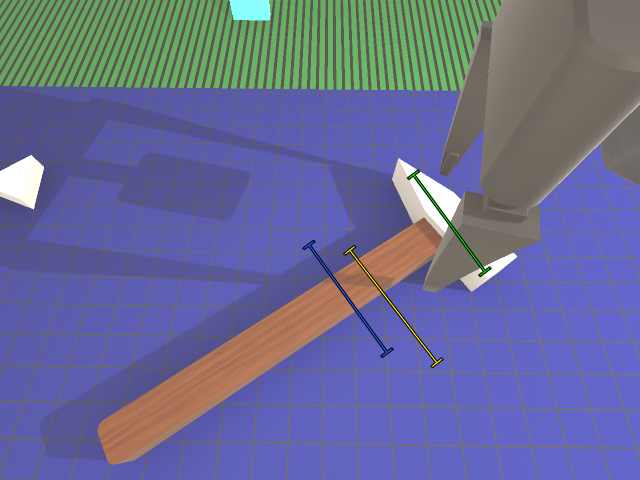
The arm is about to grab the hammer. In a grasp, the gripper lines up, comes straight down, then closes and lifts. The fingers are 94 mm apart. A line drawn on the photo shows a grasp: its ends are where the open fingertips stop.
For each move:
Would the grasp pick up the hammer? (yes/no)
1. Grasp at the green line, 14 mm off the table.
no
